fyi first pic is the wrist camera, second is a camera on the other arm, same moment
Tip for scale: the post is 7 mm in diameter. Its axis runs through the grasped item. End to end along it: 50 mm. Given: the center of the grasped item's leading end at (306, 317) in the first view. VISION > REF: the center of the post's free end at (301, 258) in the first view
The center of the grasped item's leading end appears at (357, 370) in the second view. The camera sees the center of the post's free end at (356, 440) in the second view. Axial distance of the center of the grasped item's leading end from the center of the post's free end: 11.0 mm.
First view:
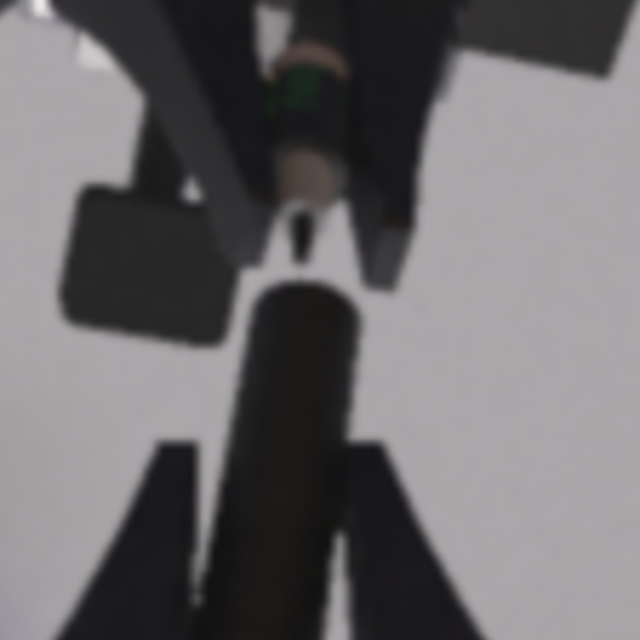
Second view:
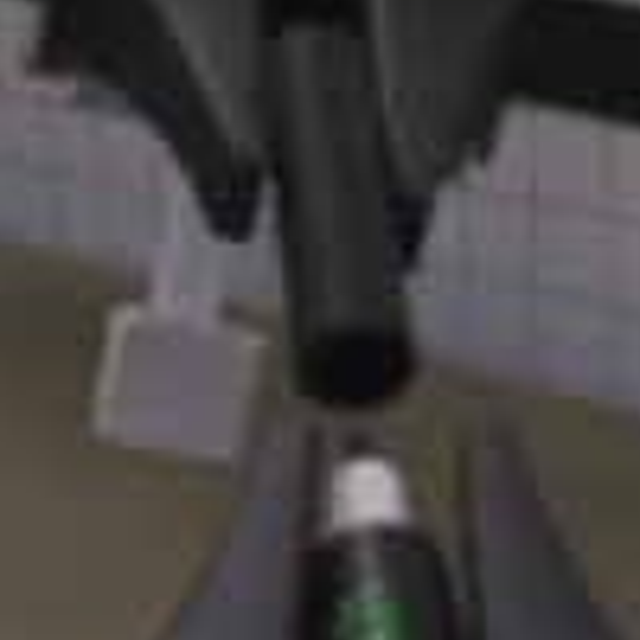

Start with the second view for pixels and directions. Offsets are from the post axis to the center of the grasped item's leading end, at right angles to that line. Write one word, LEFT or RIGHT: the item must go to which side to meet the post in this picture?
LEFT
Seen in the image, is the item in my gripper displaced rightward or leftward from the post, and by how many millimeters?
Rightward, 1 mm
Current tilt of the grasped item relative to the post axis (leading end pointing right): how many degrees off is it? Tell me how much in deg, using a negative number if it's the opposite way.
0
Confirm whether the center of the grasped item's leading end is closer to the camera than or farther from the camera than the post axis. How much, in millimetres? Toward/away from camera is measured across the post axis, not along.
Closer, 1 mm
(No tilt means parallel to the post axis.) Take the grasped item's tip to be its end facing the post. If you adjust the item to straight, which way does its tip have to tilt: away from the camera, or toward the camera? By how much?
Toward the camera, 15 degrees
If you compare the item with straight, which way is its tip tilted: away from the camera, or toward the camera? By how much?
Away from the camera, 15 degrees
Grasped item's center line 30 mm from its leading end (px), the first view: (272, 541)
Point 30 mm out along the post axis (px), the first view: (297, 406)
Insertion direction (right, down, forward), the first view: [0.02, -0.45, 0.89]
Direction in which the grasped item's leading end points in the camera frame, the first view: [0.11, -0.65, 0.75]
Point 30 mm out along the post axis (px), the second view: (334, 290)
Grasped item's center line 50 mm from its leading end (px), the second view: (310, 68)
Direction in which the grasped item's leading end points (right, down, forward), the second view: [0.12, 0.62, -0.77]
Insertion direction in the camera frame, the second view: [0.09, 0.39, -0.91]
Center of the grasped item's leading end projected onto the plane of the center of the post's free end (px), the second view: (366, 430)
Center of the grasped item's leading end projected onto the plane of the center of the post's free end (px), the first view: (307, 268)
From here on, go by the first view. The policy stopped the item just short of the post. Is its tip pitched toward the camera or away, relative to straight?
Its tip is pitched toward the camera.
